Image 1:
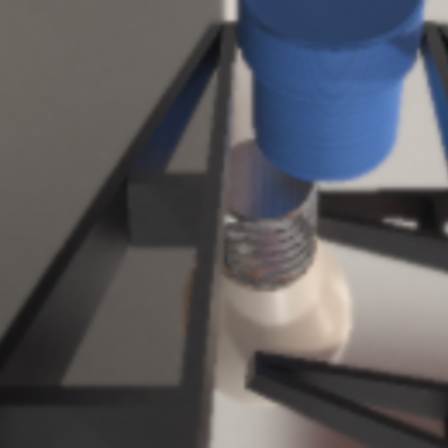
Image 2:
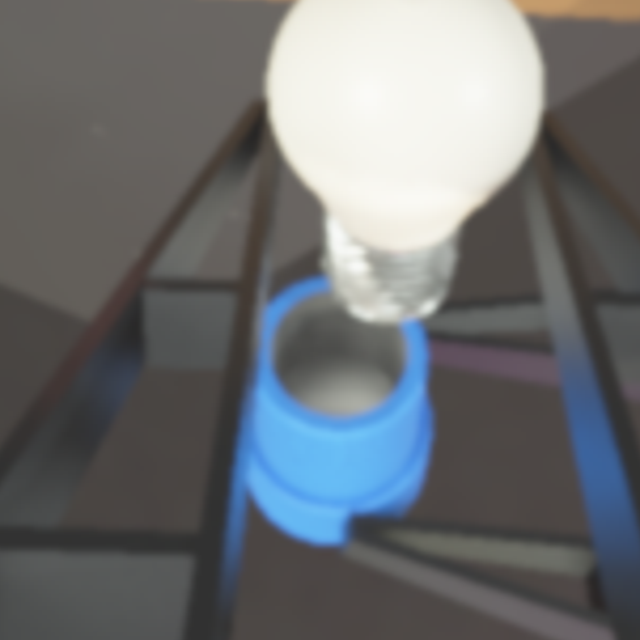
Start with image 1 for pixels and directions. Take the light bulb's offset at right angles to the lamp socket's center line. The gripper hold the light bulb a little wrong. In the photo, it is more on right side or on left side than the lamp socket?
Left side
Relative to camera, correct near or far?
Far
